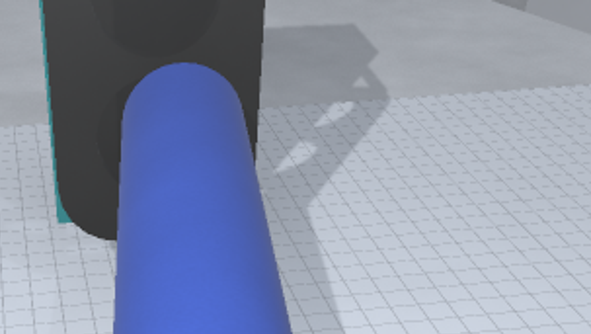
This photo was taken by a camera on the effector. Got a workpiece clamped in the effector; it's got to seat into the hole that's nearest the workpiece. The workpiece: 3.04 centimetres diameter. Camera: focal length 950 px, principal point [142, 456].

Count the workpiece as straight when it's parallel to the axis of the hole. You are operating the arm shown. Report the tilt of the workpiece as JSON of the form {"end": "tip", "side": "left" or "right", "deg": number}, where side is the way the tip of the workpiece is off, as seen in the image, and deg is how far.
{"end": "tip", "side": "right", "deg": 4.6}
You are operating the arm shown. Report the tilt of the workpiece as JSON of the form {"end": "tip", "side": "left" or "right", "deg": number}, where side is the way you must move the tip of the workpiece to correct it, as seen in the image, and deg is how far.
{"end": "tip", "side": "left", "deg": 4.6}
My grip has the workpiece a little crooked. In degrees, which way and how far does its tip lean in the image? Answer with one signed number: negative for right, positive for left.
-4.6°
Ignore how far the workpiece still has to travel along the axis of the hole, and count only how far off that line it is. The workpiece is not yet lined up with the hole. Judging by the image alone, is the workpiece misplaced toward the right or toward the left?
Toward the right
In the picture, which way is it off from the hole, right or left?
right
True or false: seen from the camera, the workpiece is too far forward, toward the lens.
True
